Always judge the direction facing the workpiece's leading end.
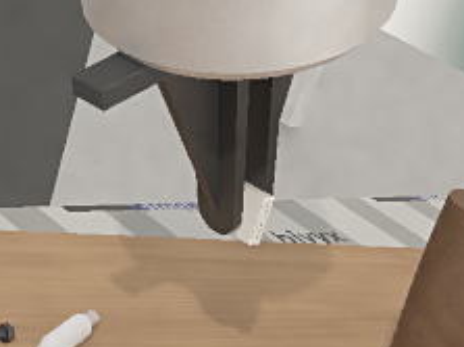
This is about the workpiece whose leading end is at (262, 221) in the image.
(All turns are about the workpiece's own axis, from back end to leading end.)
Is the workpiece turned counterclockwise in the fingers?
no
